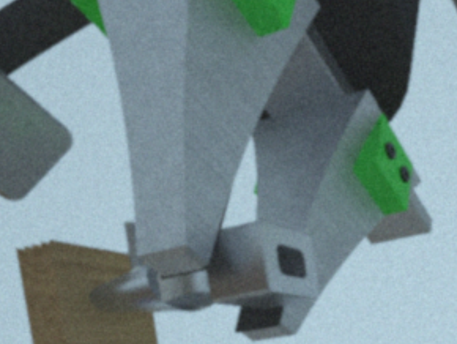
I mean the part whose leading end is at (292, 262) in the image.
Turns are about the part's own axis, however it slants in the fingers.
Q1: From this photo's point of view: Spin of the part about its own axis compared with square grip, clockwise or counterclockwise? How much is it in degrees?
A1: counterclockwise, 28 degrees
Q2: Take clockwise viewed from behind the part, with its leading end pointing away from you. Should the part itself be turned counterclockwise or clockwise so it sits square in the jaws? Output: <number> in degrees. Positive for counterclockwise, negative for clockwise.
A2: 28
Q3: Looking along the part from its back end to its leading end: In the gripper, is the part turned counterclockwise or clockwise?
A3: clockwise
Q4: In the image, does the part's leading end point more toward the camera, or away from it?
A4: toward
